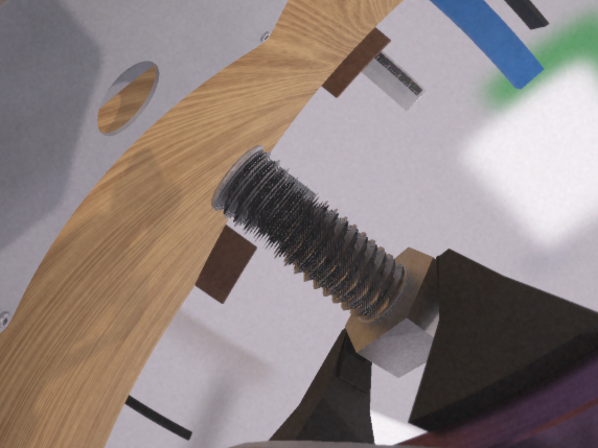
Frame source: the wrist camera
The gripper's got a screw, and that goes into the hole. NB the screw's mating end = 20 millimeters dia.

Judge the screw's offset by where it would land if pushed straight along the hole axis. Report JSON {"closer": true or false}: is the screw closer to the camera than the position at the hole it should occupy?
{"closer": false}
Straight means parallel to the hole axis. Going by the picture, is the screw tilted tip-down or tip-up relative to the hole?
tip-up
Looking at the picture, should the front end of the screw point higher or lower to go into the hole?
lower
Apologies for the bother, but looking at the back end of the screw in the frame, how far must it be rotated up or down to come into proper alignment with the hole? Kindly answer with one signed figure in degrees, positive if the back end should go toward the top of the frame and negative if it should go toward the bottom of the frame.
+3°
